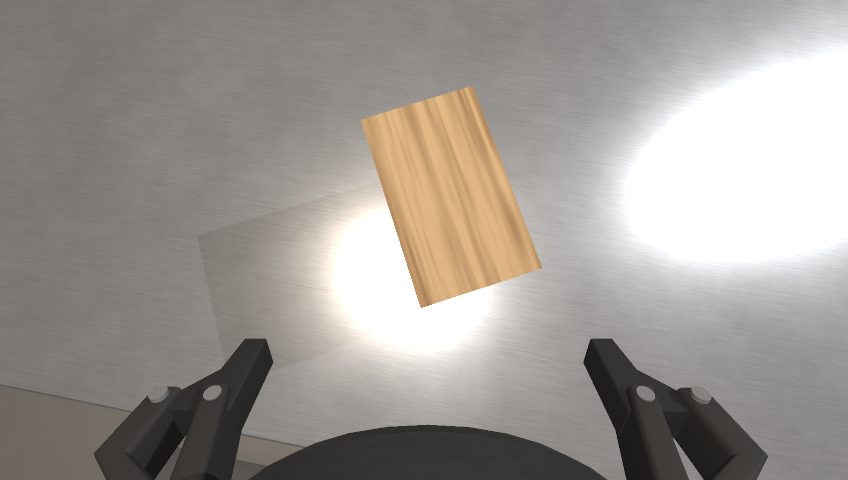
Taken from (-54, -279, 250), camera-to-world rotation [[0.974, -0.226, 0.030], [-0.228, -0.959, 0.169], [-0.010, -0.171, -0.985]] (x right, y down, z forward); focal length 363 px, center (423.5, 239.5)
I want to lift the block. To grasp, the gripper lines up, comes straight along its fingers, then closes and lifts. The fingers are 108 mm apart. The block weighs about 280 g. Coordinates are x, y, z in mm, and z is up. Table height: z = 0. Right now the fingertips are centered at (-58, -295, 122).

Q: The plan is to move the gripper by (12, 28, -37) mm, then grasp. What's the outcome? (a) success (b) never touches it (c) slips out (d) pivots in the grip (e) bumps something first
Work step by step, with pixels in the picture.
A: Open fingertips: (321, 271) and (558, 271)
Their height above the table: 85 mm
Way in: clear.
The fingers overlap it by 12 mm from their tips.
Width at the pads: 58 mm
Once gripped, the pads press on it about 5° from head-on.
Weight: about 280 g
Center of mass: (443, 214)
The pads can hold that.
Answer: a

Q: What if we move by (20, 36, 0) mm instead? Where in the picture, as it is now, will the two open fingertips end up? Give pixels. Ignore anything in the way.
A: (309, 236) and (610, 235)

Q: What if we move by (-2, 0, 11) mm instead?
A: (248, 357) and (595, 357)

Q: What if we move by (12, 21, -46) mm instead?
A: (328, 288) and (555, 288)

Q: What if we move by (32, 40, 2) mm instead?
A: (338, 217) and (642, 216)
